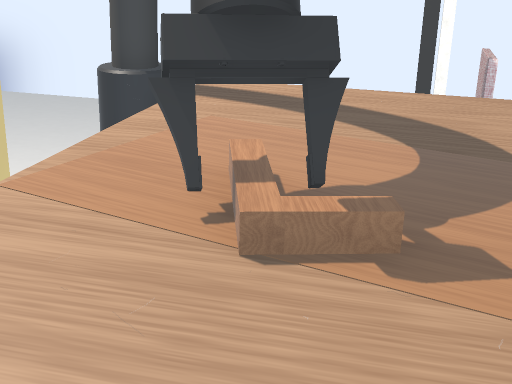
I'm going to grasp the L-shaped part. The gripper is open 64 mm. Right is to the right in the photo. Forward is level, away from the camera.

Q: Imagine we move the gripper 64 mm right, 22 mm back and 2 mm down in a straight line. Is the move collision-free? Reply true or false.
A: false
